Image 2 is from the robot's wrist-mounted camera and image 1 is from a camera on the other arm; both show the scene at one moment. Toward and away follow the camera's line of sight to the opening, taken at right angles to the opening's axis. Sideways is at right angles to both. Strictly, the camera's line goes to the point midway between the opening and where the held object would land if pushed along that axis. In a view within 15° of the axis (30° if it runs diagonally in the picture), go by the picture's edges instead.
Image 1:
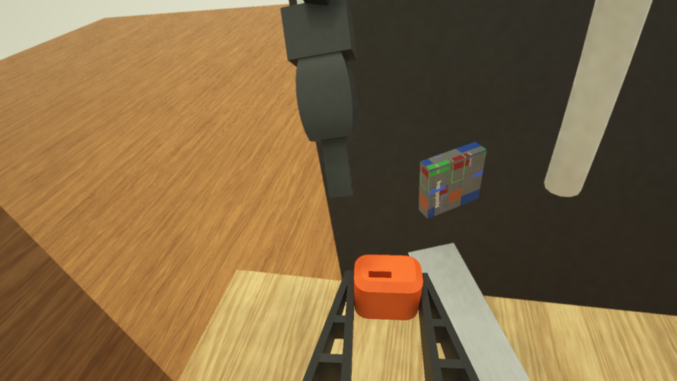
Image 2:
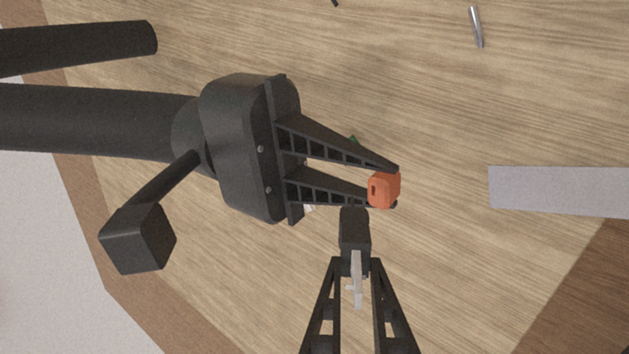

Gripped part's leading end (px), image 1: (341, 196)
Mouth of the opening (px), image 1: (380, 274)
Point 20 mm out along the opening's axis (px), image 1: (382, 229)
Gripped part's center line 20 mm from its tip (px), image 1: (331, 122)
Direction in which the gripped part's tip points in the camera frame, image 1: [0.13, 0.99, 0.10]
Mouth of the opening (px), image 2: (373, 190)
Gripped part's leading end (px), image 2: (351, 201)
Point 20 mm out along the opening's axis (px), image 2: (356, 208)
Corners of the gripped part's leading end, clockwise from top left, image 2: (350, 195), (353, 195), (353, 207), (349, 207)
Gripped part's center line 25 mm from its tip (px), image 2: (353, 227)
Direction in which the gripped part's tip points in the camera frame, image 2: [0.05, -0.40, 0.92]
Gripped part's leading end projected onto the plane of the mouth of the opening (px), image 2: (378, 175)
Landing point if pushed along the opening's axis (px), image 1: (344, 265)
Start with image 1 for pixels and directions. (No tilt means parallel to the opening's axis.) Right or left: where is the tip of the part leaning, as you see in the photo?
right
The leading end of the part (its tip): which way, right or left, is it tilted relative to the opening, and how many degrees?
Right, 7.4°
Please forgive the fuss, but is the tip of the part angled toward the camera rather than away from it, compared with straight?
Yes
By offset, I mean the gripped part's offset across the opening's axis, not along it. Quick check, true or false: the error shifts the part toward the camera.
False
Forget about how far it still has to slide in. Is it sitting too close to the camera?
No
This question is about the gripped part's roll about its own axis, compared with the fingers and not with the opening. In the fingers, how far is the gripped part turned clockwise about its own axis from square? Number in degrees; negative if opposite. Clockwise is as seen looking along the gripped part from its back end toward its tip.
1.3
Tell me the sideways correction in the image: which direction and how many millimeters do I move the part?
Right, 11.5 mm
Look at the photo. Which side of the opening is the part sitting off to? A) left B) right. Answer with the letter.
A
